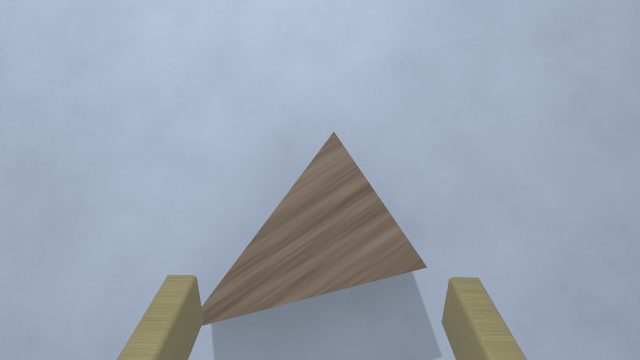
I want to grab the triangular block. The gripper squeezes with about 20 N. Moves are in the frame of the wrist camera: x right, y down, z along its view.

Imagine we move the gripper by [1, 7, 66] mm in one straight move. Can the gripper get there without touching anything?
No

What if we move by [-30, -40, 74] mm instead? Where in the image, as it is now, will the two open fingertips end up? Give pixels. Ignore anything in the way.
[189, 170] and [335, 170]

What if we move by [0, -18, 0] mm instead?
[202, 236] and [443, 238]

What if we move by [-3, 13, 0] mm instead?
[191, 338] and [432, 340]
